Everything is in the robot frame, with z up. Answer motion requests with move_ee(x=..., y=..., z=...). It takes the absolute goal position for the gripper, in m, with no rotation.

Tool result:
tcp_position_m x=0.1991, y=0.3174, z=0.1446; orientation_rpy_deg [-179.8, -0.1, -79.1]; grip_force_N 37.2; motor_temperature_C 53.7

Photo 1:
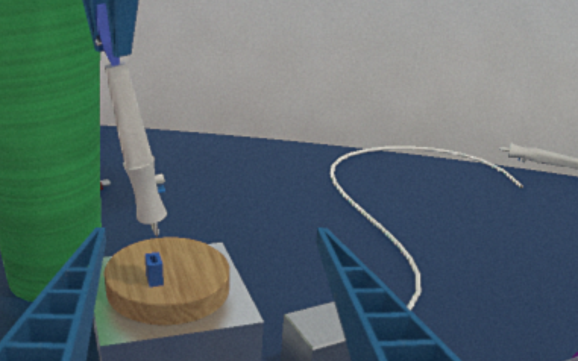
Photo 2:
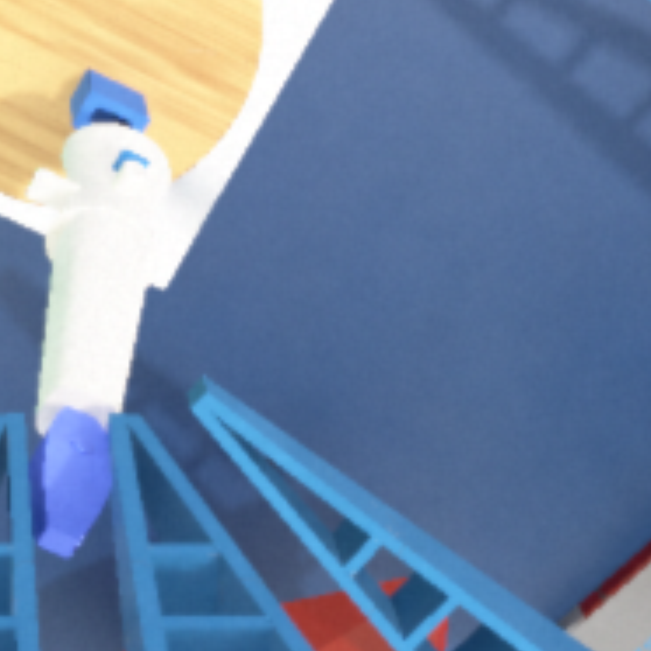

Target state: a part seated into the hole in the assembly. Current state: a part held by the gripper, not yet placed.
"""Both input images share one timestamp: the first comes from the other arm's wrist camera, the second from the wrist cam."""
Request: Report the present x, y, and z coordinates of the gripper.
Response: x=0.1991, y=0.3174, z=0.1446
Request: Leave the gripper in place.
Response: move_ee(x=0.1991, y=0.3174, z=0.1446)
